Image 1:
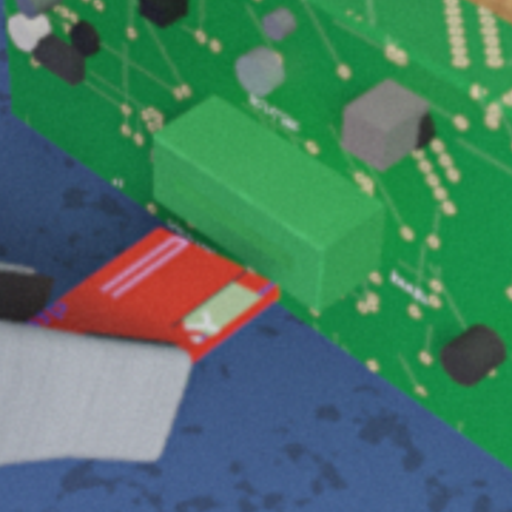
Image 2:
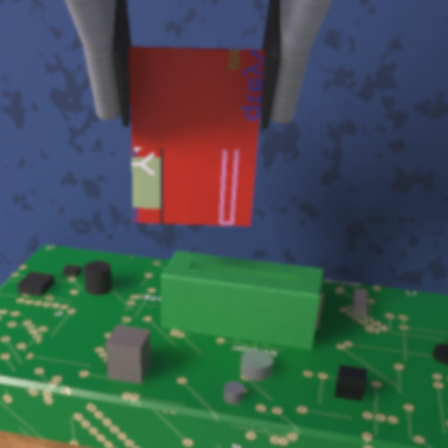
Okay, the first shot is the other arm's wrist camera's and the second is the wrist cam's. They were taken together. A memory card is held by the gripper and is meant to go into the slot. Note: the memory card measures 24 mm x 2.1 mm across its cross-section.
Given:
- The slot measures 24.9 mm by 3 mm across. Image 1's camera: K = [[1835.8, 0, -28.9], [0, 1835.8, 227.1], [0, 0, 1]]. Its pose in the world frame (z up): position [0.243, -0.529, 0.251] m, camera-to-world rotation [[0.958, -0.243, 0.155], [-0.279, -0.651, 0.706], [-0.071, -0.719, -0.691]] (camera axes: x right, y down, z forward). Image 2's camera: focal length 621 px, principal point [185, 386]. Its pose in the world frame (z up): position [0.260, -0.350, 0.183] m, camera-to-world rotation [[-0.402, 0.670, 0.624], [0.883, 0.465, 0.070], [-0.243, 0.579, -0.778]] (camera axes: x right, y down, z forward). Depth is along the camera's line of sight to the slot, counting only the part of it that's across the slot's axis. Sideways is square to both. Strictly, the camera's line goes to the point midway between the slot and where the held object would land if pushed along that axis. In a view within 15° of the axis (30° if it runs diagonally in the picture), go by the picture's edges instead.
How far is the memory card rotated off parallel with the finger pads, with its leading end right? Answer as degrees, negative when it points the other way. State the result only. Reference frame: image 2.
-1

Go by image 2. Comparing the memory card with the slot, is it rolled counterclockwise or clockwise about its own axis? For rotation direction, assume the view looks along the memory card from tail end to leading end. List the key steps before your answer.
Across its leading end, its midline runs from [134, 221] to [249, 224]
Matched to the slot, that would run from [136, 217] to [249, 229]
So it's rolled about 13° counterclockwise
=> counterclockwise

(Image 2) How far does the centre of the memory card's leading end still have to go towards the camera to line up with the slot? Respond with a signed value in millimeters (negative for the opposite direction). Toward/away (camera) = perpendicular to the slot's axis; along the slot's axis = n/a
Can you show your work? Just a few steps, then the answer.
Image 2: leading end at [191, 223], slot at [243, 271]
Image 1: leading end at [218, 260], slot at [232, 222]
Let g be the gap along the axis, d the offset away from image 2's camera, and s the offset to the right in image 2
s ≈ -11.8 mm
In image 2 it looks 9.2 mm out along the axis: 0.9 g + 0.44 d + 0.02 s = 9.2
In image 1 it looks 3.3 mm across the axis (down is positive): 0.72 d - 0.7 s = 3.3
Solving: g = 13.9 mm, d = -6.9 mm
=> -6.9

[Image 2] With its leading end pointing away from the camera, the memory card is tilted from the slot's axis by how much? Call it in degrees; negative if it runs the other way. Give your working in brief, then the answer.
If it were straight, the memory card would be seen about 68° from end-on
It's seen about 70° from end-on
Its tail end leans 70 - 68 = 2° away from the camera, so its leading end points towards the camera
=> -2

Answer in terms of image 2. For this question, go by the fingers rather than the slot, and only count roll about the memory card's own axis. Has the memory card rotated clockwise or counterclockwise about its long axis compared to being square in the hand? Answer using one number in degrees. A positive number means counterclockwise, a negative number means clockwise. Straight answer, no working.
0

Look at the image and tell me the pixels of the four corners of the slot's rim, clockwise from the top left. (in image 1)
[175, 176], [293, 257], [292, 271], [175, 190]

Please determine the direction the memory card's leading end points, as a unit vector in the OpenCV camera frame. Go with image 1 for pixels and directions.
[0.76, -0.52, 0.39]

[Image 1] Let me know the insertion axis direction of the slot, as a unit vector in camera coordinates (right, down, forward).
[0.77, -0.48, 0.42]

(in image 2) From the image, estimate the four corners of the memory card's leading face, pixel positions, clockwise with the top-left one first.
[134, 219], [249, 223], [250, 226], [133, 223]

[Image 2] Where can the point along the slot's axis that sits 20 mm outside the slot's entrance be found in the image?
[250, 184]

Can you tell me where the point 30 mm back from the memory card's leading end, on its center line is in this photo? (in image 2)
[196, 60]

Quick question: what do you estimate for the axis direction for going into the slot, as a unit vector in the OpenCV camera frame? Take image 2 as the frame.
[-0.02, 0.80, 0.60]

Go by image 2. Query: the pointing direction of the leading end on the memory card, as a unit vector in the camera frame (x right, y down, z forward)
[-0.02, 0.83, 0.56]

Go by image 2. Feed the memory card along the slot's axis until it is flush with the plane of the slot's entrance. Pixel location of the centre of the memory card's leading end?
[190, 283]

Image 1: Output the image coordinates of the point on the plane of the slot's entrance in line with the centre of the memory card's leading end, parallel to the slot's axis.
[285, 214]

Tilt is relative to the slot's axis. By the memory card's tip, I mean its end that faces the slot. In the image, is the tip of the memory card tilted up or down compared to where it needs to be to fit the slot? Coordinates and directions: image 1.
up

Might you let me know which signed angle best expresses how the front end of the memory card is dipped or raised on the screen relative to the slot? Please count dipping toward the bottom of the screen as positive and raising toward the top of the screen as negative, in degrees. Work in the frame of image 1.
-2°
